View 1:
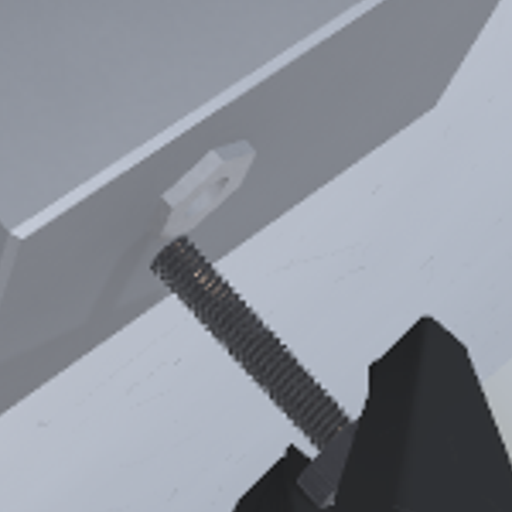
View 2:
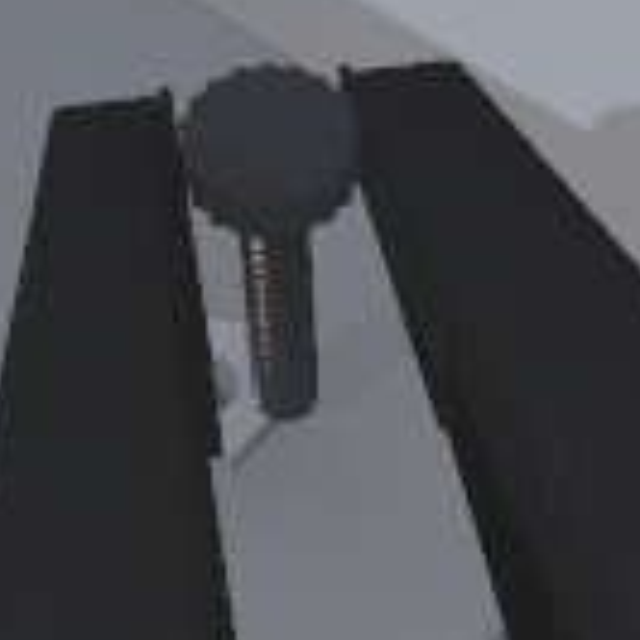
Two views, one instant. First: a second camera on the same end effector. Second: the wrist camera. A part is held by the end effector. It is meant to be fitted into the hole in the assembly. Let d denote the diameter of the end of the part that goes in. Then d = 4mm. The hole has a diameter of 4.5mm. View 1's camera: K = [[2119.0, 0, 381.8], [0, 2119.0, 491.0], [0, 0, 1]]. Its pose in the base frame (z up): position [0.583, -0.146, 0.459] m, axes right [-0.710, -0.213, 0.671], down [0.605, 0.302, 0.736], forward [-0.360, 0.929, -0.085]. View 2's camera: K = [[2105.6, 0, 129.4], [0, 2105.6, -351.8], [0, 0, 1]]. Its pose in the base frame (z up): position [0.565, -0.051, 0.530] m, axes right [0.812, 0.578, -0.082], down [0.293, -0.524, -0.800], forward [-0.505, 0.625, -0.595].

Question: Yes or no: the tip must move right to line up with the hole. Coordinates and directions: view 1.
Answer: yes

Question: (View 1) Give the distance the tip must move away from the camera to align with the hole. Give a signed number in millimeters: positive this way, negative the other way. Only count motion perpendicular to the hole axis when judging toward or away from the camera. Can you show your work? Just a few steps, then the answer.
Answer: View 1: tip at (168, 252), hole at (207, 196)
View 2: tip at (285, 394), hole at (202, 383)
Let g be the gap along the axis, d the offset away from view 1's camera, and s the offset to the right in view 1
s ≈ -5.3 mm
In view 1 it looks 1.1 mm out along the axis: 0.97 g + 0.24 d = 1.1
In view 2 it looks -1.1 mm out along the axis: 0.56 g + 0.79 d + 0.24 s = -1.1
Solving: g = 1.3 mm, d = -0.7 mm
So: +0.7
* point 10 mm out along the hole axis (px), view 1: (290, 288)
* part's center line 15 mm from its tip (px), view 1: (294, 390)
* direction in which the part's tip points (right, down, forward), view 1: [-0.67, -0.74, 0.09]
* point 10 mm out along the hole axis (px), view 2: (191, 280)
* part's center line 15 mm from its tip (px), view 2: (275, 233)
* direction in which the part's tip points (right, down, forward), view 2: [0.08, 0.80, 0.59]
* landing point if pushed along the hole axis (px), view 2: (286, 407)
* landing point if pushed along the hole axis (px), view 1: (157, 240)
